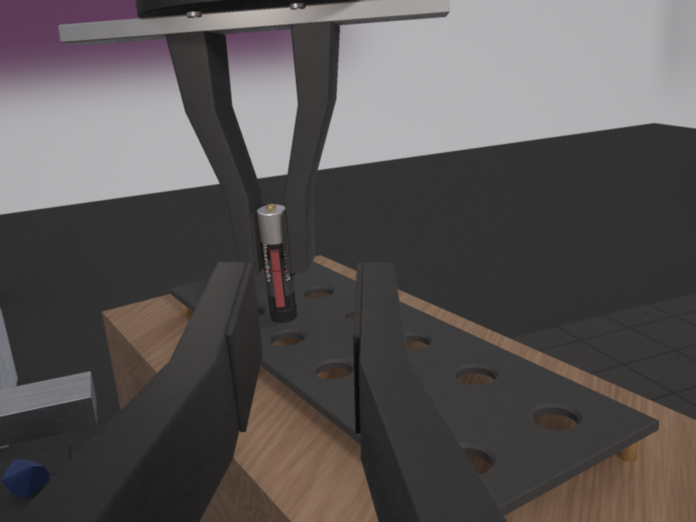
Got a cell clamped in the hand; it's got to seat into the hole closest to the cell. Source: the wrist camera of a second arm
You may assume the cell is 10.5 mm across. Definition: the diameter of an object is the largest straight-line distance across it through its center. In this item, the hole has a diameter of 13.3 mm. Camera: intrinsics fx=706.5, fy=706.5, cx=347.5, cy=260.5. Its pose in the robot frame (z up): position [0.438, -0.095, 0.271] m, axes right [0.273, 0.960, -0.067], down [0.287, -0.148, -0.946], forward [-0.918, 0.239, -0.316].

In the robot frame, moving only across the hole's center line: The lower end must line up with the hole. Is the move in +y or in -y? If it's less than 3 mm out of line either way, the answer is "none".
none
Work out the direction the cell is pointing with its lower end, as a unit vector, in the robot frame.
[-0.09, 0.02, -1.00]
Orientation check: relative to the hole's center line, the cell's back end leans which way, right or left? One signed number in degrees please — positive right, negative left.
-1
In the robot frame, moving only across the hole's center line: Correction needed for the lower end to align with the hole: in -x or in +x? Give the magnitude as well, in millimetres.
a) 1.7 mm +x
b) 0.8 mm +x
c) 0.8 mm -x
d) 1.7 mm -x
d
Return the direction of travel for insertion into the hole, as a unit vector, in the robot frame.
[0.00, 0.00, -1.00]
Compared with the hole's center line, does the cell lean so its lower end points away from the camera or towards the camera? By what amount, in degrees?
away, 5°
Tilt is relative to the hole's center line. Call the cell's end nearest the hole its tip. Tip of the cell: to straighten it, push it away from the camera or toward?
Toward
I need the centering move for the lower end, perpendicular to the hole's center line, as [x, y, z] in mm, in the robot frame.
[-1.7, 0.7, 0.0]
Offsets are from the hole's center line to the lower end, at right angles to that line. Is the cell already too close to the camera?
Yes
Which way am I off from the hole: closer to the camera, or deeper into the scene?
Closer to the camera.
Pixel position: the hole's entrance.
[287, 337]
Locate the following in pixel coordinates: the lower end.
[283, 317]
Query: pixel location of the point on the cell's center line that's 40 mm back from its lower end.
[272, 219]
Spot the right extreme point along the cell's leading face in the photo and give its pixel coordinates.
[296, 315]
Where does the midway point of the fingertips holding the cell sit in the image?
[279, 265]
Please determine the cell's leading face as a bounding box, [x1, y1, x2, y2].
[270, 310, 296, 323]
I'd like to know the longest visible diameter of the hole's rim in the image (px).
34 px
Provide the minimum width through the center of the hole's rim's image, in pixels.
14 px
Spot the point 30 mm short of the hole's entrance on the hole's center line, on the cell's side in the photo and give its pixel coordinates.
[279, 264]
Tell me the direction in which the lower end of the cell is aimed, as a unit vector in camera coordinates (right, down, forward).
[0.07, 0.91, 0.41]
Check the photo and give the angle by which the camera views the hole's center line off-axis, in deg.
66°
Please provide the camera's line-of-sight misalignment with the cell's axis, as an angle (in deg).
62°
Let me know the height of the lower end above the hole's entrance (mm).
9.3 mm
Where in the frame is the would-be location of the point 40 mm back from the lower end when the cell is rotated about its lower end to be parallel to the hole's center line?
[273, 216]
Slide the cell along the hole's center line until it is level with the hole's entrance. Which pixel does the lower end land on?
[286, 339]
